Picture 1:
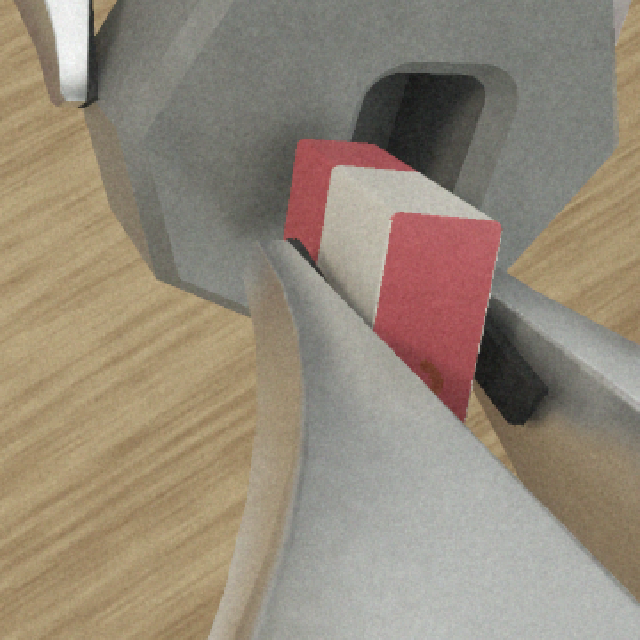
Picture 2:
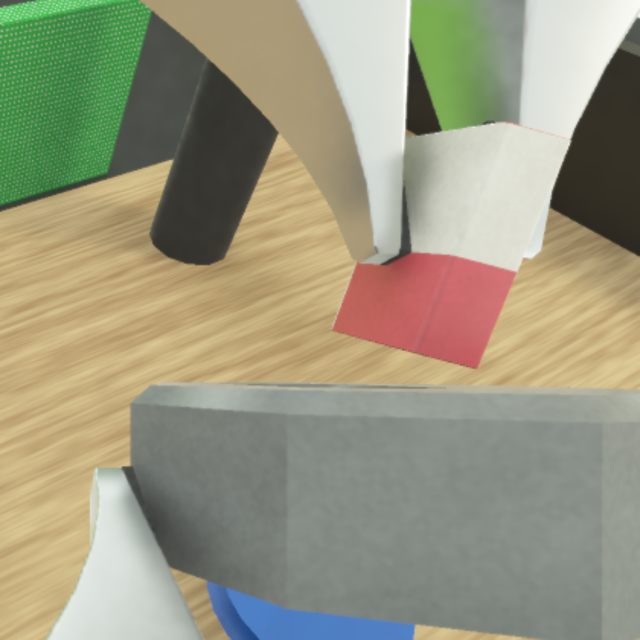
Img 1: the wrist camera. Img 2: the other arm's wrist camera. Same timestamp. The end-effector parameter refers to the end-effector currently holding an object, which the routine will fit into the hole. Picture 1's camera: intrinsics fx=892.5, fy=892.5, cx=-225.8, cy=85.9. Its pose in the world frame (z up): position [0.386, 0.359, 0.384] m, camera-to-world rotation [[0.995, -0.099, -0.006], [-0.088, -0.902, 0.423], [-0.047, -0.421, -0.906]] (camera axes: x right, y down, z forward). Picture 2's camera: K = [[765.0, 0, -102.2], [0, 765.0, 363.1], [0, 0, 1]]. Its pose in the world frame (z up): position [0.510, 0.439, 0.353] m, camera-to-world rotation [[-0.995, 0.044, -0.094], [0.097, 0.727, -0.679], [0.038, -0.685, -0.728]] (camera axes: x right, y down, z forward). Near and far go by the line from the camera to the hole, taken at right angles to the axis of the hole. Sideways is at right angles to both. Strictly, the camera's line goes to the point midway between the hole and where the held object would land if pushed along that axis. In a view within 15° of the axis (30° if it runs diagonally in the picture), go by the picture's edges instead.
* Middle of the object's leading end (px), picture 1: (326, 221)
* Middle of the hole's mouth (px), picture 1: (412, 177)
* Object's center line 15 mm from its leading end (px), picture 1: (380, 274)
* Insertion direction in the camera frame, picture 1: [0.02, -0.38, 0.93]
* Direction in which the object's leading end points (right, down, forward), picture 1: [0.26, -0.18, 0.95]
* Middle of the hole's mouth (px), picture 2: (317, 385)
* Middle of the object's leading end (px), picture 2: (397, 348)
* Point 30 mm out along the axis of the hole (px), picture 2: (318, 127)
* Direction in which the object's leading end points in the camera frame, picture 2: [-0.25, 0.95, 0.19]
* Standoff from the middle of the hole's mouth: 4.5 mm
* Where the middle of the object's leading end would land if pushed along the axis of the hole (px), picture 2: (397, 385)
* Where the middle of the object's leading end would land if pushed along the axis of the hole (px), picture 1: (303, 200)

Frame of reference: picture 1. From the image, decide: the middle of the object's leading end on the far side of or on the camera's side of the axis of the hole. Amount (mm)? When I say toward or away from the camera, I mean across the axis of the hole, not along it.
7.1 mm to the camera's side

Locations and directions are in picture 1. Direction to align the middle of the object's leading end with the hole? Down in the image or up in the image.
Up

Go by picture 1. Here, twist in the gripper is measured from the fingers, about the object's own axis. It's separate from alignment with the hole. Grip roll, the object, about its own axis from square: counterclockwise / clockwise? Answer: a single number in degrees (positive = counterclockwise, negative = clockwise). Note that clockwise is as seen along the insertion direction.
-1

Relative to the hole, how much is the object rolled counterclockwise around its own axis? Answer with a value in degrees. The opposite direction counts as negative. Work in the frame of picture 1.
1

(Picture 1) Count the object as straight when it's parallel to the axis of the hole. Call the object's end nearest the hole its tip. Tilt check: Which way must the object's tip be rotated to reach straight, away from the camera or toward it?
The tip must be rotated 18° toward the camera.

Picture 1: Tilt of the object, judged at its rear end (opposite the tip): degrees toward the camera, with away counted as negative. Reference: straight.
18°
